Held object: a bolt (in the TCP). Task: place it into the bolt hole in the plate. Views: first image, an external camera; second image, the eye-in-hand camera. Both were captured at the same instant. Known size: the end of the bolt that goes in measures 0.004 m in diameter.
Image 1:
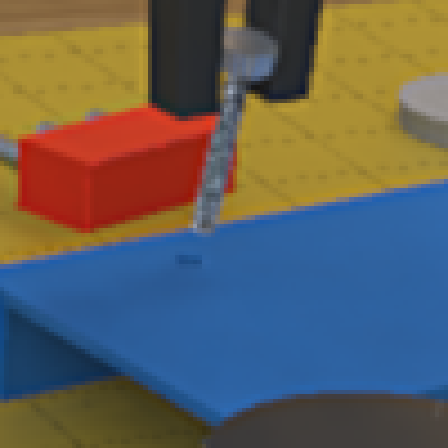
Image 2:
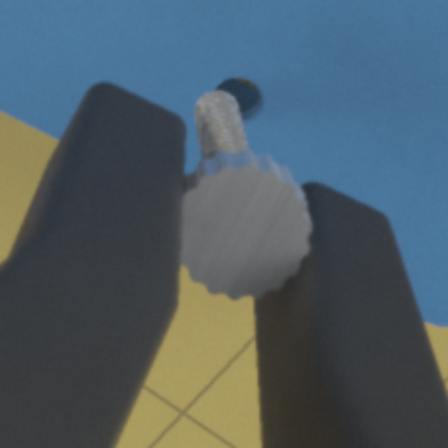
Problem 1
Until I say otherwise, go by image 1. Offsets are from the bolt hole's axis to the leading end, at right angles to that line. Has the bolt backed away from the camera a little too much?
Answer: Yes
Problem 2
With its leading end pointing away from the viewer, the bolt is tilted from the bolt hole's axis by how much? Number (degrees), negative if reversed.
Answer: 9
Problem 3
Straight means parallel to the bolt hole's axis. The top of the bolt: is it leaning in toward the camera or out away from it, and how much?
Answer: In toward the camera, 9 degrees
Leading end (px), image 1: (203, 229)
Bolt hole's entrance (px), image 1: (188, 259)
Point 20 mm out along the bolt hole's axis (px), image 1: (194, 138)
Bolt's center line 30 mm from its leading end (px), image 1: (242, 60)
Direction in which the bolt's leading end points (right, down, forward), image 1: [-0.24, 0.85, 0.46]
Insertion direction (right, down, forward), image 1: [-0.07, 0.94, 0.34]
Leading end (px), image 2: (216, 111)
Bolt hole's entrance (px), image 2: (236, 101)
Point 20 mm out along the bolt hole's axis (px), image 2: (234, 211)
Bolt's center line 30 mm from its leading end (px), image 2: (238, 217)
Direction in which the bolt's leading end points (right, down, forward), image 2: [-0.07, -0.12, 0.99]
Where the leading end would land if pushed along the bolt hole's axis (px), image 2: (217, 87)
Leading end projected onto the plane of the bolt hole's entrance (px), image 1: (201, 257)
